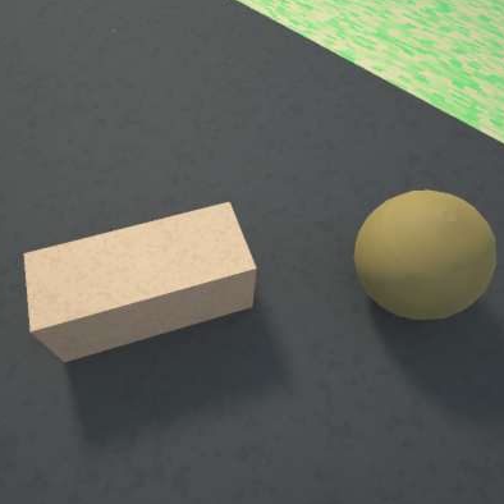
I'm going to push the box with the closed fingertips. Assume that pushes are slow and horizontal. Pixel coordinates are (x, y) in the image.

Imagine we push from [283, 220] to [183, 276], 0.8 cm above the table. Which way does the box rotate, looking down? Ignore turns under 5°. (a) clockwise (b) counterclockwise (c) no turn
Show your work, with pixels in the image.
In the image, it goes mostly left.
The center of mass is at [146, 282]. Projected to the push's height, it's at [150, 293].
The push's line passes through the center of mass.
Pushing left, through the center of mass, slides it with almost no turn.
Answer: c
